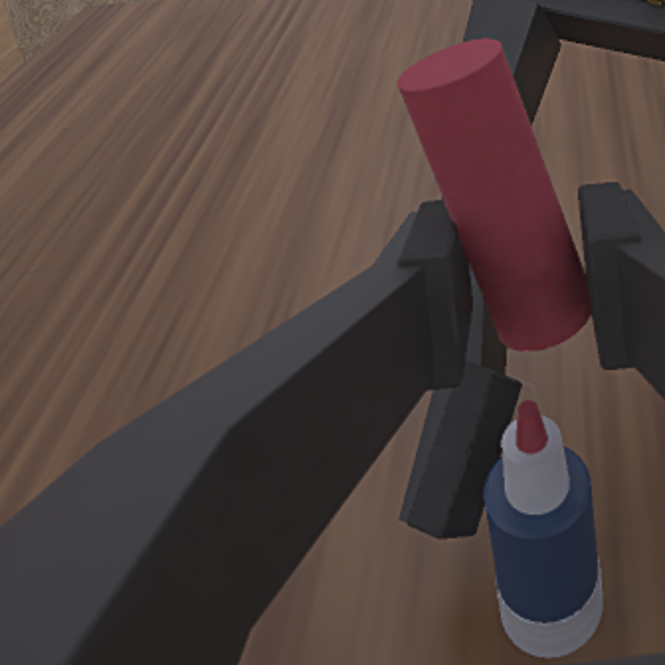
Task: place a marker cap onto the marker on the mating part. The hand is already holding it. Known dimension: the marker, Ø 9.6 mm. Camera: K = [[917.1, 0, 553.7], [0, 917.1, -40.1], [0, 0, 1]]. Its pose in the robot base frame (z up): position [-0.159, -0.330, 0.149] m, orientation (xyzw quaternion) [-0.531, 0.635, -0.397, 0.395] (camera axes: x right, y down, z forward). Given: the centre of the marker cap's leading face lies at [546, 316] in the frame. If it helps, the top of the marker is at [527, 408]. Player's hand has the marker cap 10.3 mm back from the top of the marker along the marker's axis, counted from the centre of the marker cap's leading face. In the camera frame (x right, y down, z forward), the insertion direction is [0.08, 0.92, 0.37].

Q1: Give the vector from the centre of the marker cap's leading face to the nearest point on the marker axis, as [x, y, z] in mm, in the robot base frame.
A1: [-6.1, 4.3, 0.0]

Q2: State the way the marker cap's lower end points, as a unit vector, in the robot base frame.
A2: [-0.15, -0.22, -0.96]

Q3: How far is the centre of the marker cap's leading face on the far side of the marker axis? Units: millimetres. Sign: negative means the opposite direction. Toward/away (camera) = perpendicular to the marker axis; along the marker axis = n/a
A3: 6.1

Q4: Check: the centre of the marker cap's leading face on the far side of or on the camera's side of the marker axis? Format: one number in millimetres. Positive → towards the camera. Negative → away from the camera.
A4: -6.1

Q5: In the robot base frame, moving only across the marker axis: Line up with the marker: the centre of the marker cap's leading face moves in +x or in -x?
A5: -x

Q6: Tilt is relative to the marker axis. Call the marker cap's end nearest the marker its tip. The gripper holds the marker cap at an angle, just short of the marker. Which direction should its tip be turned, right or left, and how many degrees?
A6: Left, 13 degrees

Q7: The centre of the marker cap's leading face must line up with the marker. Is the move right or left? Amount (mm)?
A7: 4.2 mm left

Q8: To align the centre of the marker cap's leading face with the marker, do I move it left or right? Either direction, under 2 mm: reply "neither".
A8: left

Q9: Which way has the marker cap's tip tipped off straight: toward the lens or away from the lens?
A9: Toward the lens, by 8°.

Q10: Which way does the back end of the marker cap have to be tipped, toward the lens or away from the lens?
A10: Toward the lens

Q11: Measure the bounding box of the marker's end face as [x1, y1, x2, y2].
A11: [517, 400, 537, 416]

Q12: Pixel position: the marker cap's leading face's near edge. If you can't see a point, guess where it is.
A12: [549, 349]

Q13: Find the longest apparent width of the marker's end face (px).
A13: 20

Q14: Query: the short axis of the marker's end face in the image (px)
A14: 16

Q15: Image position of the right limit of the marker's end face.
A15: [537, 407]

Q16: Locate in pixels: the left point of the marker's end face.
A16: [517, 409]

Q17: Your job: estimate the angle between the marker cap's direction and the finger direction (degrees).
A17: 78

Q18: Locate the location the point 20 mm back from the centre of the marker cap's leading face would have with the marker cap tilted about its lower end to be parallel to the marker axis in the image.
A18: [534, 202]

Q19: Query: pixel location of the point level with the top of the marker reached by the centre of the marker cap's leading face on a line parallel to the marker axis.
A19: [552, 370]

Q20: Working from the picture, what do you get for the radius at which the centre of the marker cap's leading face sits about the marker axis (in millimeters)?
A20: 7.4
